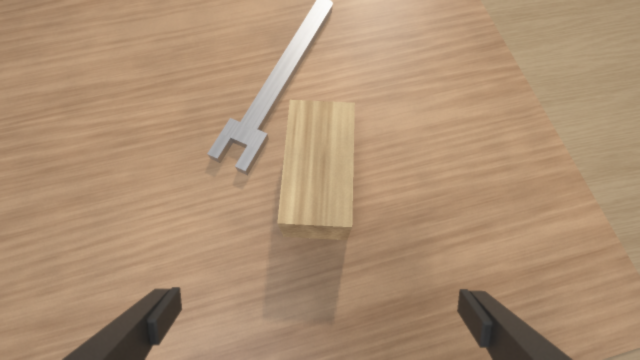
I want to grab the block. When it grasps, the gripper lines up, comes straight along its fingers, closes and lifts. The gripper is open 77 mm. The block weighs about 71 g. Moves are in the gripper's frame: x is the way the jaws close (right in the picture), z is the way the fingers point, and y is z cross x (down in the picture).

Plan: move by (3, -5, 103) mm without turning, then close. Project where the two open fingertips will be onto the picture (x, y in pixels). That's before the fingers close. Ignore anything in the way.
(257, 186) and (394, 187)

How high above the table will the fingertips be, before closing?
41 mm

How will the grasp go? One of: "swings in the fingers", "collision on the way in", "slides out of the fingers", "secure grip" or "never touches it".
never touches it

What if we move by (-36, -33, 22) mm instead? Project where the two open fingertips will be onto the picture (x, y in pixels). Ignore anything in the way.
(87, 164) and (329, 165)

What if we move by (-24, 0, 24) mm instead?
(139, 258) and (362, 260)

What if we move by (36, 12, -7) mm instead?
(311, 355) and (599, 357)

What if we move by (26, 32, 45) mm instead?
(289, 305) and (471, 306)

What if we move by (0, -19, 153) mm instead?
(264, 148) and (376, 148)

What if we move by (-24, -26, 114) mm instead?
(212, 145) and (345, 146)

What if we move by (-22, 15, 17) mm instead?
(139, 307) and (368, 308)

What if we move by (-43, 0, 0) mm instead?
(26, 296) and (301, 298)
